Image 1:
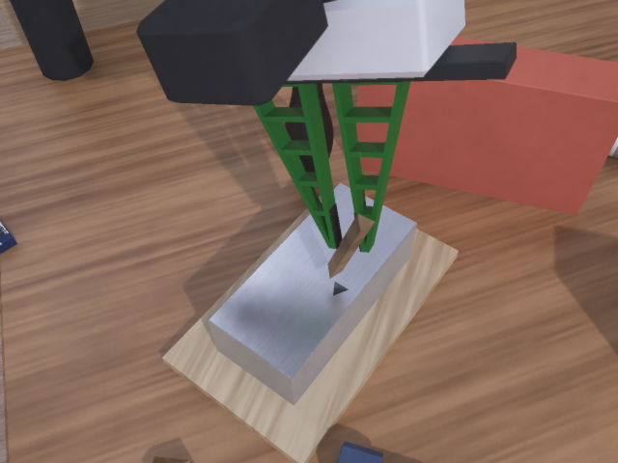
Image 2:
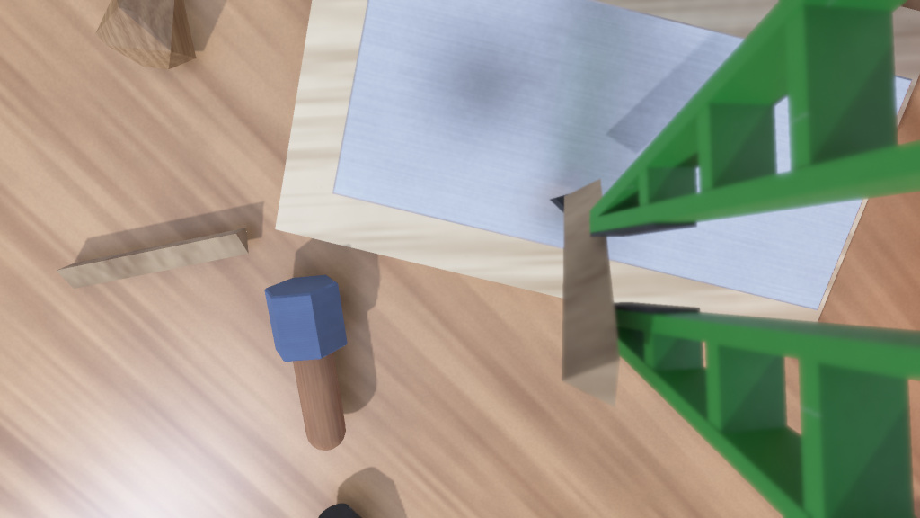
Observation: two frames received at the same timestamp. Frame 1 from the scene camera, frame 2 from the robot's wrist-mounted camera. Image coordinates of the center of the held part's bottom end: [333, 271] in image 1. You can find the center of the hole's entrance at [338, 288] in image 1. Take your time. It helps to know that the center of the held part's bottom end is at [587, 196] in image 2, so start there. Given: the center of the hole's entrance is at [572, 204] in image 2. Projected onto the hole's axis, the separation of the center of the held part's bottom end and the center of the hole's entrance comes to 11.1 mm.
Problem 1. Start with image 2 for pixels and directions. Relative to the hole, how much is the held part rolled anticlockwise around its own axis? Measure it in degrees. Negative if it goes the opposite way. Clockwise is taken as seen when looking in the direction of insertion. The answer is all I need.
15
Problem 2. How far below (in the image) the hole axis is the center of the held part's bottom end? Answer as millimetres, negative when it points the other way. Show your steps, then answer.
Tip at [587, 196], hole at [572, 204]
Gap along the axis ≈ 11.1 mm
Pushed straight in, it lands at [579, 188]
Its miss has a component of 16.8 px toward the top of the picture
Scale that way ≈ 4.79 px/mm
Offset = 16.8 / 4.79 = 3.5 mm
Answer: -3.5
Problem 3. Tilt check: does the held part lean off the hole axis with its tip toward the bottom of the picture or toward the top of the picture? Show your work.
Tip at [587, 196]
50 mm back along its center line: [598, 372]
If it were straight, that would be at [653, 267]
The difference has a component of 112.2 px toward the bottom of the picture
At about 7.98 px/mm, that's 112.2 / 7.98 = 14.1 mm
Its back end leans asin(14.1 / 50) = 16° that way, so its tip points toward the top of the picture
Answer: up
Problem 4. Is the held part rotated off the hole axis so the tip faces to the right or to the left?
right
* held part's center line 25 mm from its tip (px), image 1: [346, 249]
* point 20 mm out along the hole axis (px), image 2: [586, 224]
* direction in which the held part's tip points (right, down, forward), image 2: [0.14, -0.52, 0.84]
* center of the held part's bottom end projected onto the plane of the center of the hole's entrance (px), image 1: [333, 284]
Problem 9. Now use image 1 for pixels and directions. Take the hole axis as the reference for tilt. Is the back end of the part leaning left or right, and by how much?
Right, 13°
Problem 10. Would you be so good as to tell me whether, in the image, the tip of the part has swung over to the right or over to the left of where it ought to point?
It has swung 13° over to the left.
